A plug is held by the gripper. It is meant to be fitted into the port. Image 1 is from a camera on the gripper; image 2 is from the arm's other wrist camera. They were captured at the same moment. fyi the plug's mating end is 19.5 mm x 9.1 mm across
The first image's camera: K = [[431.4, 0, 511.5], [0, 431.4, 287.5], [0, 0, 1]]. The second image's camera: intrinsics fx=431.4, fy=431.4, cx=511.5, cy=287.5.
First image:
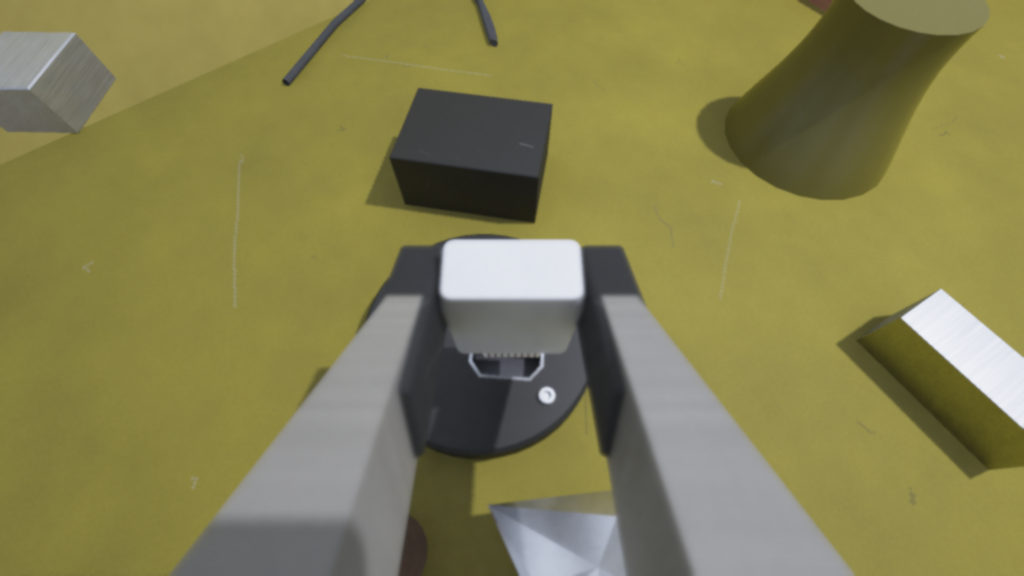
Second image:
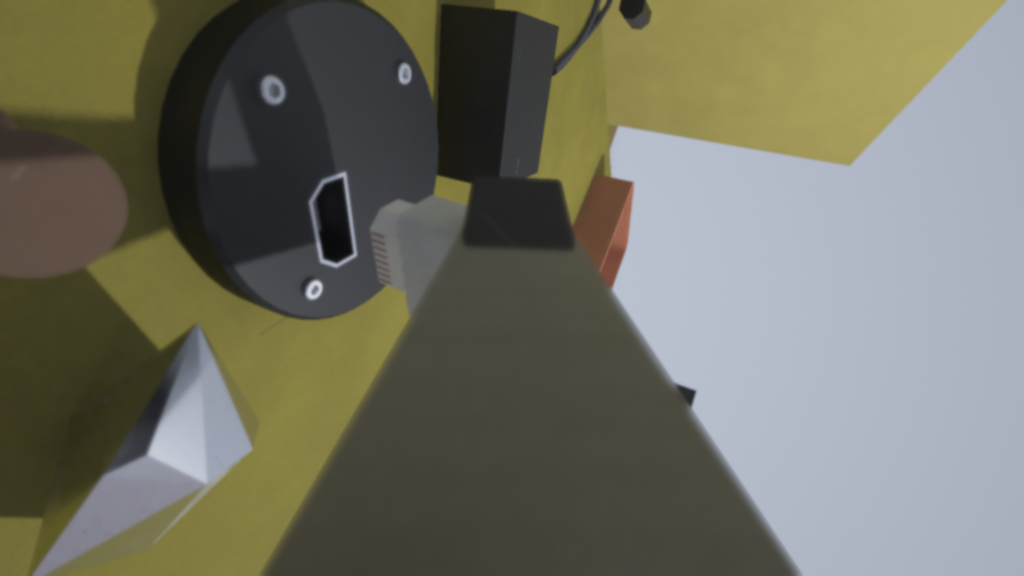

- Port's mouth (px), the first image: (506, 359)
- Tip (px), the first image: (511, 340)
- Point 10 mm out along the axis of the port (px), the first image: (506, 347)
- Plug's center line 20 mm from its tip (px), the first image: (511, 313)
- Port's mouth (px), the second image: (333, 224)
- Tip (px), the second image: (388, 246)
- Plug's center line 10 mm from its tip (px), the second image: (424, 260)
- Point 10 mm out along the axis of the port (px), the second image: (368, 235)
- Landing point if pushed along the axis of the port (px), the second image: (336, 230)
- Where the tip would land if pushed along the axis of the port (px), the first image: (511, 359)

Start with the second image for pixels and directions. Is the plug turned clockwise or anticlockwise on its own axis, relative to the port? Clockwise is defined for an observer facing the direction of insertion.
Anticlockwise

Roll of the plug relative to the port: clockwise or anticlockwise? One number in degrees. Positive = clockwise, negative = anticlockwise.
-4

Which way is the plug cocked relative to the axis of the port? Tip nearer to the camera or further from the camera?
Further

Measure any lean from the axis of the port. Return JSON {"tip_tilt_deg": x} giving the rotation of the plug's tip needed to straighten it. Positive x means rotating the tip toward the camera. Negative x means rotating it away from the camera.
{"tip_tilt_deg": 3}

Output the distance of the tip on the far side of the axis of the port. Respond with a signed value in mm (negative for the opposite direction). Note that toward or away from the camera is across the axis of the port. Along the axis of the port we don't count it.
1

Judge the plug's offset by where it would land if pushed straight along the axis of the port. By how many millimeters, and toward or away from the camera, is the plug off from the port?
1 mm away from the camera.

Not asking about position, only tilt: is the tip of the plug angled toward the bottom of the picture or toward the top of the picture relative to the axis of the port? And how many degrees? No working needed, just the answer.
2° up

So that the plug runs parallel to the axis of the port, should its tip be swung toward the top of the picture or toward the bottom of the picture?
Down

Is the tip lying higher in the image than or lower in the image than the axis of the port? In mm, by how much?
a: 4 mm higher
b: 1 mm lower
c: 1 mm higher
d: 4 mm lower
b

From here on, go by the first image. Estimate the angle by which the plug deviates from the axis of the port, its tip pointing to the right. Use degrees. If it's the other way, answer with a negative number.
0

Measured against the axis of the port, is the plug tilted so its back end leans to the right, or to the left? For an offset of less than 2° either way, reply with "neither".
neither
